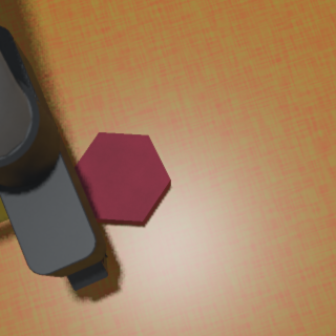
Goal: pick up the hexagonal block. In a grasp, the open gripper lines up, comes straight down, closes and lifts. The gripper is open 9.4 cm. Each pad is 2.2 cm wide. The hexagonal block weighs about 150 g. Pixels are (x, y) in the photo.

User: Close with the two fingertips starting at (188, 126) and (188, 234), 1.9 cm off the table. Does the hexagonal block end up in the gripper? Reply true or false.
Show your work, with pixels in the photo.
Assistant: Way in: clear.
Between the pads: nothing. They close 0.4 cm to the side of it.
Answer: false
